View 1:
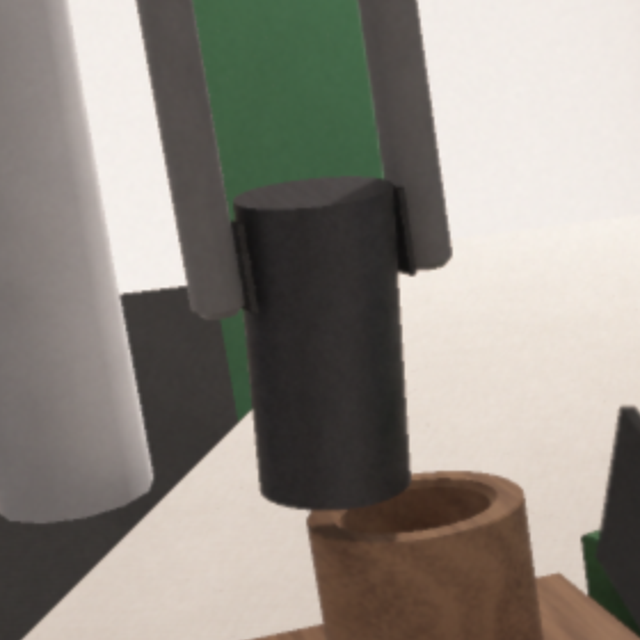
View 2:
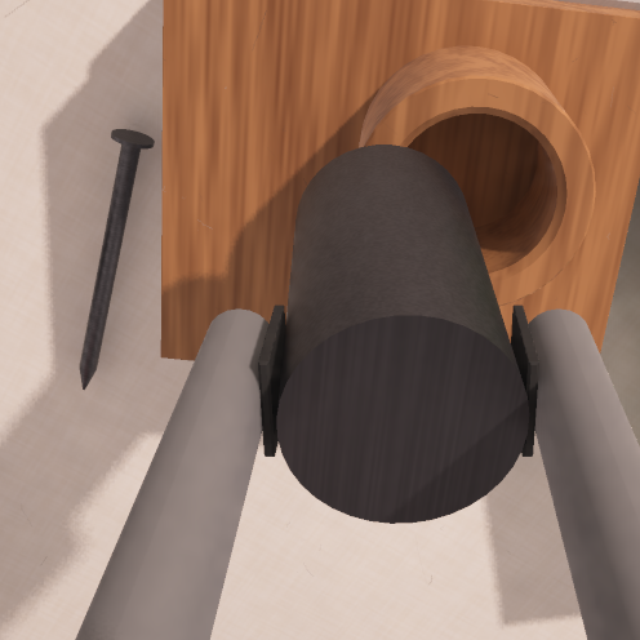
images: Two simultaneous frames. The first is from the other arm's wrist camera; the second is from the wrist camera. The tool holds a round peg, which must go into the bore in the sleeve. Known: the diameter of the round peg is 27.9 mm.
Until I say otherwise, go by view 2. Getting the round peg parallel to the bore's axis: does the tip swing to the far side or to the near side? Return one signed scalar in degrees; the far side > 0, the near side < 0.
5

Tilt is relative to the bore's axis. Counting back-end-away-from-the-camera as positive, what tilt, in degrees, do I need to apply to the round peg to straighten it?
-5 degrees

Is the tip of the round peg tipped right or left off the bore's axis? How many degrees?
left, 3°

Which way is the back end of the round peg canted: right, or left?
It's canted right.
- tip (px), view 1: [334, 483]
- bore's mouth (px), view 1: [413, 504]
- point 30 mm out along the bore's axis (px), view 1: [390, 352]
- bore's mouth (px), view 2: [474, 199]
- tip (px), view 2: [382, 228]
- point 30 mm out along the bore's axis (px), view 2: [489, 264]
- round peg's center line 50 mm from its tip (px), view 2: [401, 402]
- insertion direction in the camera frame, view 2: [0.00, -0.42, 0.91]
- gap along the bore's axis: 9 mm
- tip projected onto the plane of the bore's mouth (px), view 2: [383, 211]
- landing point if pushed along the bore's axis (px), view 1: [341, 526]

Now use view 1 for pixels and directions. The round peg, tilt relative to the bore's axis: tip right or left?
left
